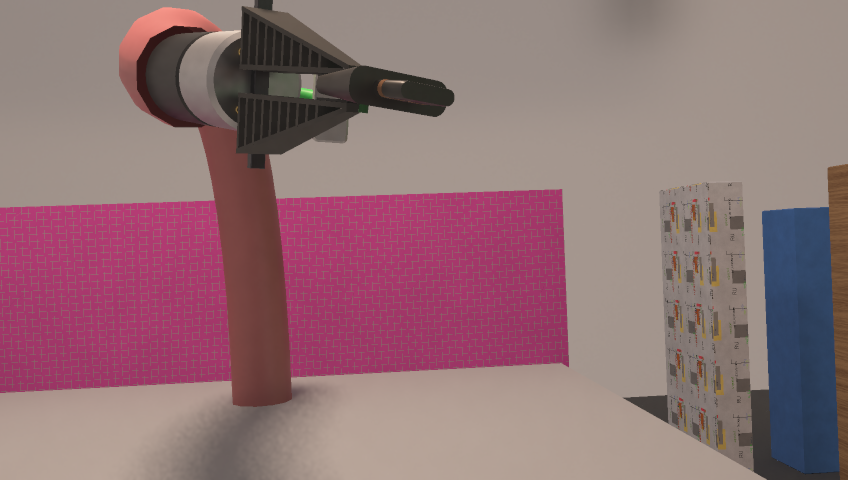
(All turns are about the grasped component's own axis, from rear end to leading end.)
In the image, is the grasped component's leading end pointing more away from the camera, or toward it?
toward

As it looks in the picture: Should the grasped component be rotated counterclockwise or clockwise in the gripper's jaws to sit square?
counterclockwise

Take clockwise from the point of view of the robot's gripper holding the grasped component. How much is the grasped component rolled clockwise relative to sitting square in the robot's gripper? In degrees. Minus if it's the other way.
-5
